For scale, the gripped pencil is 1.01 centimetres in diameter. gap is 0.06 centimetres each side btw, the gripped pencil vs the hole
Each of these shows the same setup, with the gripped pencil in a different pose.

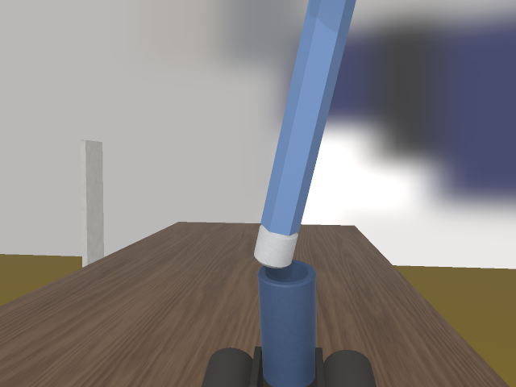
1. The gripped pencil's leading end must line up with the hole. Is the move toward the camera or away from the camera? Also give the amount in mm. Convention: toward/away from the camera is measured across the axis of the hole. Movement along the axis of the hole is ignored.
toward, 4.1 mm

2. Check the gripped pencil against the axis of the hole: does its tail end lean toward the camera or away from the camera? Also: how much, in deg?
toward, 1 degree

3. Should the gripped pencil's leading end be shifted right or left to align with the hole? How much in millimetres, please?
right, 3.7 mm

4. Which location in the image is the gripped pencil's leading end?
[272, 260]

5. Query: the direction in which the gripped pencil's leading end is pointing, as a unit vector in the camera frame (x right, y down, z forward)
[-0.20, 0.93, 0.30]

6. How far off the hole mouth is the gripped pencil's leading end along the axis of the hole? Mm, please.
1.1 mm

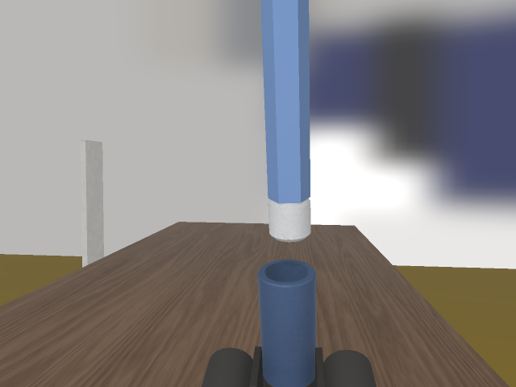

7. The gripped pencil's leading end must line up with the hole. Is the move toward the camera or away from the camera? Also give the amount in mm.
away, 1.5 mm

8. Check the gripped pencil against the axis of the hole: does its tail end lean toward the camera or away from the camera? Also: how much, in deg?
0 degrees

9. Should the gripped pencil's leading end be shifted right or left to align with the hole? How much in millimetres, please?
left, 1.1 mm

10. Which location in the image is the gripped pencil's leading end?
[290, 235]

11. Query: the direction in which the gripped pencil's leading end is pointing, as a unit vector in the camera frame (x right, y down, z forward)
[0.04, 0.96, 0.28]

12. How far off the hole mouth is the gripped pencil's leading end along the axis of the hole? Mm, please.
10.5 mm

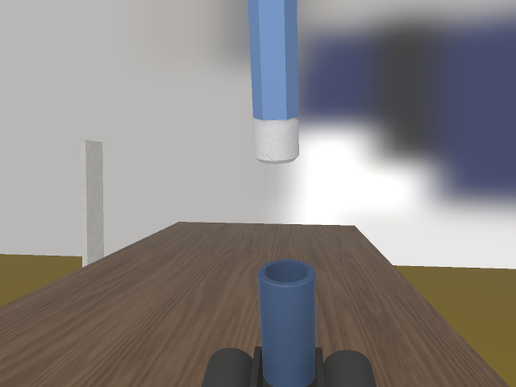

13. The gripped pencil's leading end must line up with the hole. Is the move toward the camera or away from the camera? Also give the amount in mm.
away, 2.9 mm

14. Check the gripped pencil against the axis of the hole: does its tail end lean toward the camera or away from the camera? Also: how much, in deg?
toward, 1 degree

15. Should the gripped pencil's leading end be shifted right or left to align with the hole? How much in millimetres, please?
right, 1.6 mm

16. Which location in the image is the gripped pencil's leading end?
[276, 159]

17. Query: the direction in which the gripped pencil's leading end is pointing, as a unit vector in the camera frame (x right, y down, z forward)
[0.04, 0.95, 0.30]

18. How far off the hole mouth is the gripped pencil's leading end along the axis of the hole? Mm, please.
29.8 mm

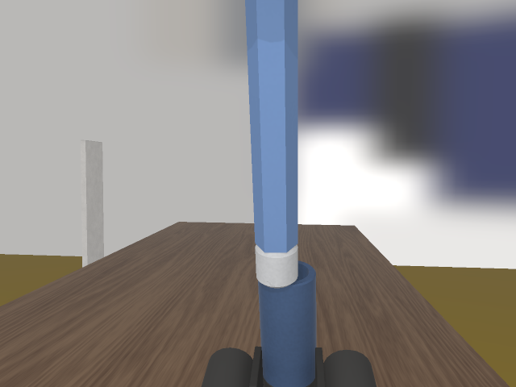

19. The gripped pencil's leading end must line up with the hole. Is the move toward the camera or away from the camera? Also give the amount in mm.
away, 4.7 mm

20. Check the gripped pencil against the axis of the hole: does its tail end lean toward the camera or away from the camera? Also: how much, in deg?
toward, 5 degrees

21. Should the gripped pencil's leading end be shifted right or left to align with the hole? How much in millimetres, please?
right, 2.4 mm

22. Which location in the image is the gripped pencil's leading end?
[277, 278]

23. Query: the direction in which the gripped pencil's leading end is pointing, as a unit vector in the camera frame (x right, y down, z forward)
[0.03, 0.93, 0.37]

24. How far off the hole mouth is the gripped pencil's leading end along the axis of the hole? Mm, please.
0.5 mm

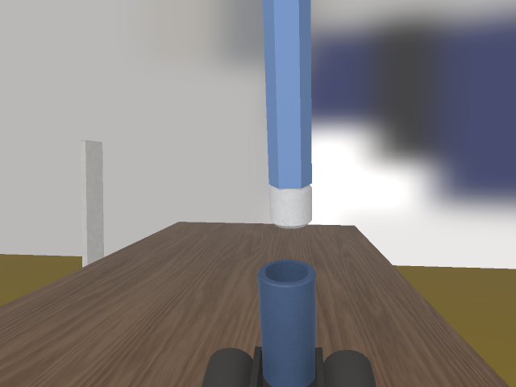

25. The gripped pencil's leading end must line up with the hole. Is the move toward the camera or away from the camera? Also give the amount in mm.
away, 1.8 mm

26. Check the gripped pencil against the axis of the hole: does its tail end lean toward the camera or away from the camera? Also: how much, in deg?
away, 1 degree

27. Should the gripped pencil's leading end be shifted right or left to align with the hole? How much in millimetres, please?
left, 1.4 mm

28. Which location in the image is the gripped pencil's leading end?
[291, 222]

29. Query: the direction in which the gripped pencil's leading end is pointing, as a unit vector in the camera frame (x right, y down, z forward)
[0.04, 0.96, 0.26]

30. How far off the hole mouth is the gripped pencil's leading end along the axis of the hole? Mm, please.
13.9 mm

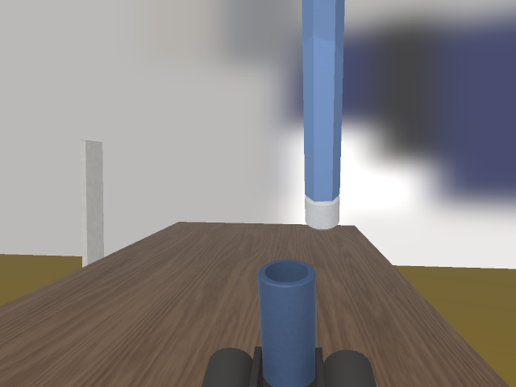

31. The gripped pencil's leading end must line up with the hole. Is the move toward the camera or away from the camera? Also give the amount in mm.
toward, 22.8 mm

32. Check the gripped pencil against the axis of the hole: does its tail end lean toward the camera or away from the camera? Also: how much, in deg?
toward, 10 degrees

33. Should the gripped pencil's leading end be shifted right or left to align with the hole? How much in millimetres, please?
left, 9.9 mm

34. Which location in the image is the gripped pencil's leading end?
[322, 223]

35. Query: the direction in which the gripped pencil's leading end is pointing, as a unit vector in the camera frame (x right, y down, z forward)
[0.06, 0.90, 0.44]

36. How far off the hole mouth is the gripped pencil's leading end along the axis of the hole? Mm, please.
4.5 mm

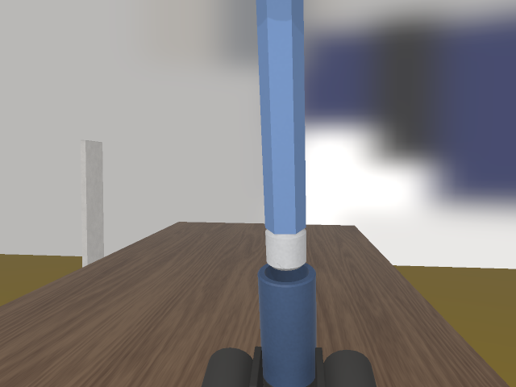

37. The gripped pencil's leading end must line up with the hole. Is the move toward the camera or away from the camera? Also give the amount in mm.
0.0 mm

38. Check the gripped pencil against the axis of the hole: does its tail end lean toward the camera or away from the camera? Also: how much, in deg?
0 degrees

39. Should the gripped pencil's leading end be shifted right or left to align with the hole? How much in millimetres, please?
0.0 mm

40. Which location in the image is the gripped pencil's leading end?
[286, 263]

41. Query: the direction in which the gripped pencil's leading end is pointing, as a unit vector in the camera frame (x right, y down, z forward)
[0.04, 0.96, 0.28]

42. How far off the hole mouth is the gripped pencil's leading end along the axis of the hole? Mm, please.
2.3 mm

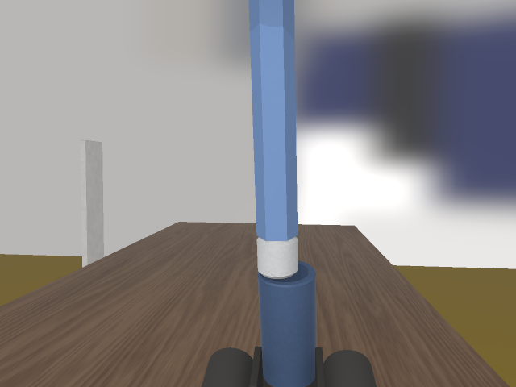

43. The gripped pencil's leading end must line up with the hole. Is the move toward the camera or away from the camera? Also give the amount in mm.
away, 1.4 mm

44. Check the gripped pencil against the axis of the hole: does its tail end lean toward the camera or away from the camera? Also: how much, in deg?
away, 5 degrees

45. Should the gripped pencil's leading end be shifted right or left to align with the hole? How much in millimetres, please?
right, 2.2 mm

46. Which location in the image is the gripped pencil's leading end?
[277, 272]

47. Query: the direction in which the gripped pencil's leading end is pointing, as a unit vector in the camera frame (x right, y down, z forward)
[0.03, 0.98, 0.20]

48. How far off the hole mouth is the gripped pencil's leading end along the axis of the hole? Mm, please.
0.5 mm
